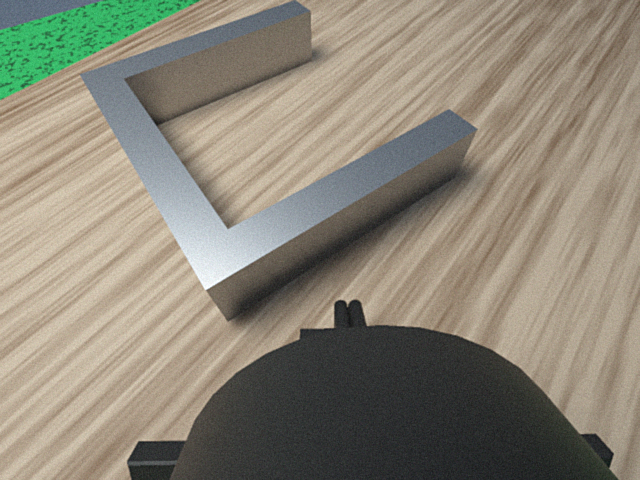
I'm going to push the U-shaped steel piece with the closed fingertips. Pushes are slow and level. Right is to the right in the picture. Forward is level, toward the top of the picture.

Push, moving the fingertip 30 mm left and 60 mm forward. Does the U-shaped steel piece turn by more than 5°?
No
